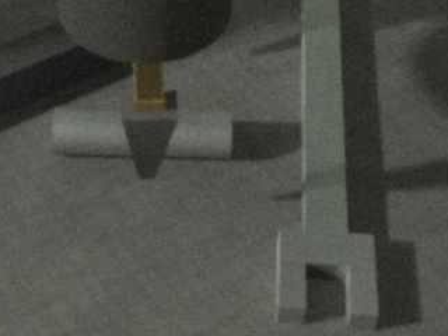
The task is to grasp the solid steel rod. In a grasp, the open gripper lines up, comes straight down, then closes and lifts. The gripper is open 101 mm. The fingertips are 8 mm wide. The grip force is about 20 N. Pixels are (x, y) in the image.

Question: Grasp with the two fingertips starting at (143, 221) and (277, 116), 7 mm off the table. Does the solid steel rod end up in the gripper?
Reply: No.
